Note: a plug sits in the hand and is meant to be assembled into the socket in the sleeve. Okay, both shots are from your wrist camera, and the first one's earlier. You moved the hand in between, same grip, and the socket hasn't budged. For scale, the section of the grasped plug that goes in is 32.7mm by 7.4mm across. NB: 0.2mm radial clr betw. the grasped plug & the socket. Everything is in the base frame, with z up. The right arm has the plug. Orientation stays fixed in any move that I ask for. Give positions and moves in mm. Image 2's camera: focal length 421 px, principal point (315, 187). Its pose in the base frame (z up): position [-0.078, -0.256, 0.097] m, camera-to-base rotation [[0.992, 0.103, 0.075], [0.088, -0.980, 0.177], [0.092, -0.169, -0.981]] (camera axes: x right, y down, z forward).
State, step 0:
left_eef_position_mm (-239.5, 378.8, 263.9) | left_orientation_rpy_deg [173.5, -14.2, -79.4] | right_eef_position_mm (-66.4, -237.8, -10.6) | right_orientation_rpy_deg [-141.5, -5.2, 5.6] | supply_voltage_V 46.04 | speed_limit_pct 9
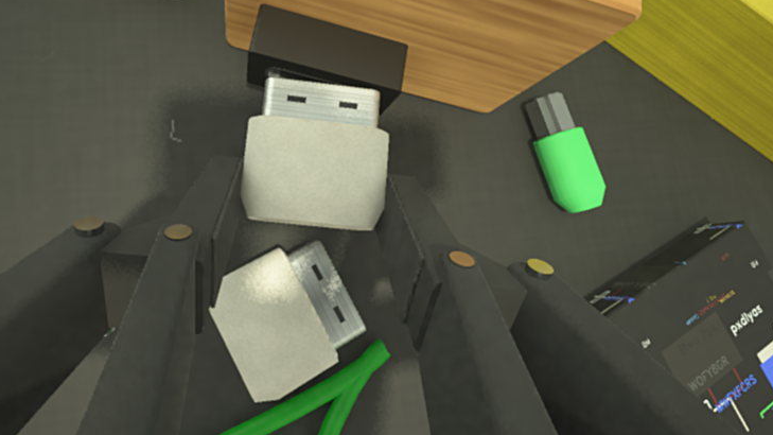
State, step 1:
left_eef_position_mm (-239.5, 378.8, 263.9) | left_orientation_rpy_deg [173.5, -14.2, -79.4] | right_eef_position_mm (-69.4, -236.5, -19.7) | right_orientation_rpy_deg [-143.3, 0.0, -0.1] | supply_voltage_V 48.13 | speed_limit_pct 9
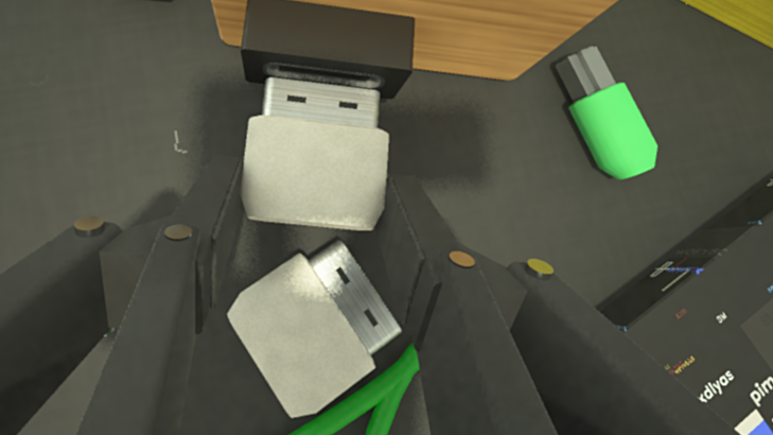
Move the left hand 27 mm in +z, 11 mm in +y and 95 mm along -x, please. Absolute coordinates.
(-334.5, 389.8, 290.9)

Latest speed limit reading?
9%

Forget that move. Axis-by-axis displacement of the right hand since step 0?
(-3.0, 1.3, -9.1)

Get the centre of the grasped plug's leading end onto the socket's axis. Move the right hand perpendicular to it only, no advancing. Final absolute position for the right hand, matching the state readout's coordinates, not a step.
(-69.4, -236.5, -19.6)
